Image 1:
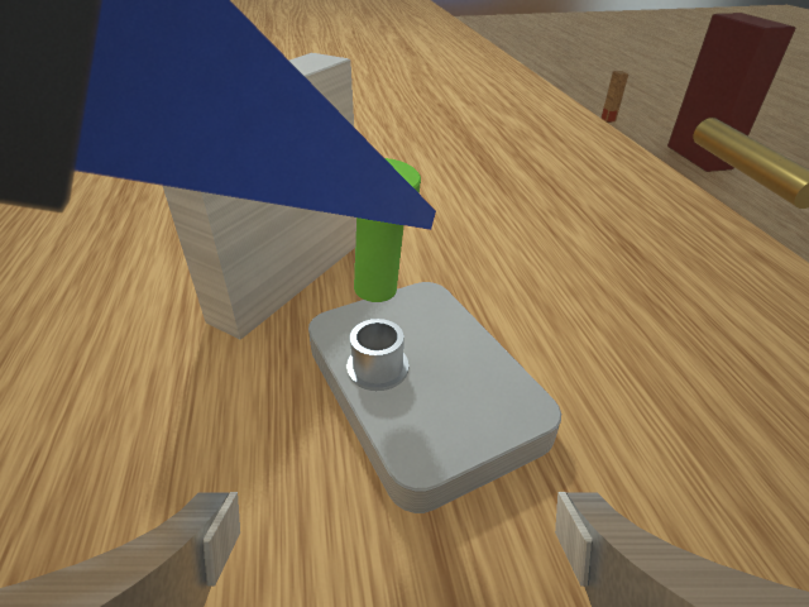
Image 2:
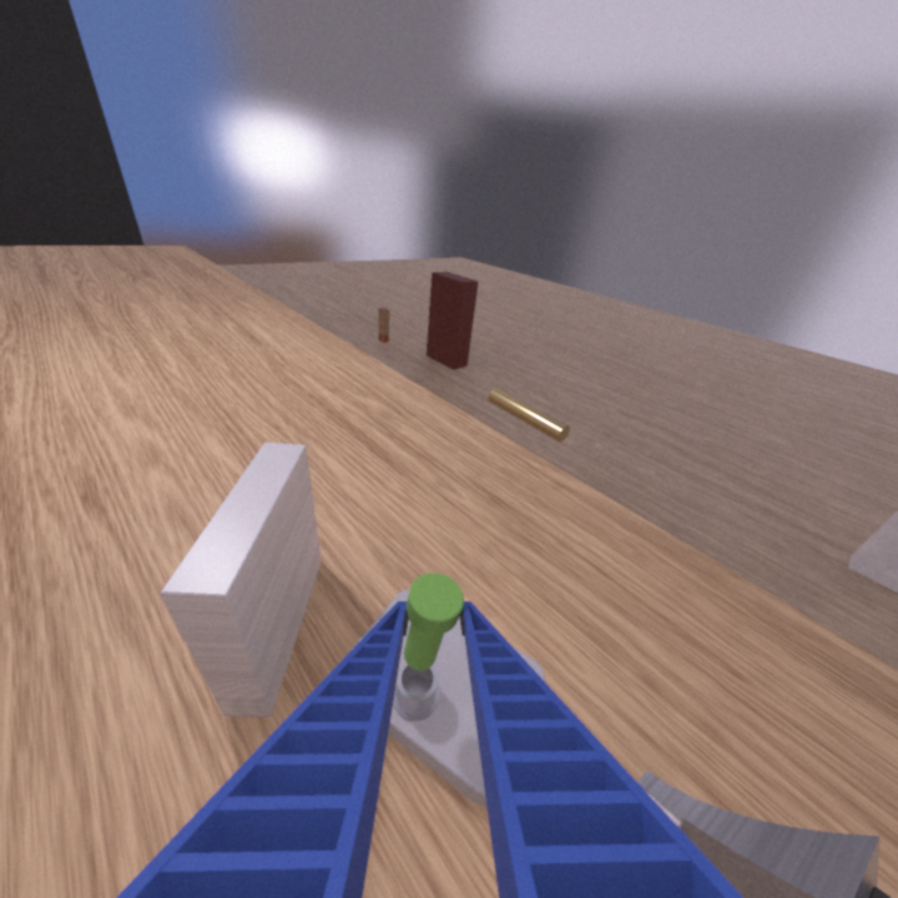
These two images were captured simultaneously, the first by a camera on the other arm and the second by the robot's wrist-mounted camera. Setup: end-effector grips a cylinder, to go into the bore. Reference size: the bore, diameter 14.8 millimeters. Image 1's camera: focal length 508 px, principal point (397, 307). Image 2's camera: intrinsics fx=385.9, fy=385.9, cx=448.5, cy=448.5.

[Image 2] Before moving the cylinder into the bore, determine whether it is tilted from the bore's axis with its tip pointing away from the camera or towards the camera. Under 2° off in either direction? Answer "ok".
ok
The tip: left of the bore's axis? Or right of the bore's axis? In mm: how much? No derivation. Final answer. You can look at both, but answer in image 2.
0 mm
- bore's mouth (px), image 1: (377, 336)
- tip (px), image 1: (375, 288)
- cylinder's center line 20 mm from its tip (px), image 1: (379, 237)
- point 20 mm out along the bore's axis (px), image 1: (375, 291)
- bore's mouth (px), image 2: (417, 678)
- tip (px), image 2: (420, 653)
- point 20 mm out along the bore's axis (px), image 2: (419, 655)
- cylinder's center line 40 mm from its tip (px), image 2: (436, 596)
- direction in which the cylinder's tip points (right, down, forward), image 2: [-0.19, 0.82, 0.54]
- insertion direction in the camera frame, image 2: [-0.10, 0.82, 0.56]
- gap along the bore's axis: 21 mm
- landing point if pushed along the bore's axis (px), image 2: (417, 678)
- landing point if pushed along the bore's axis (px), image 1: (377, 336)
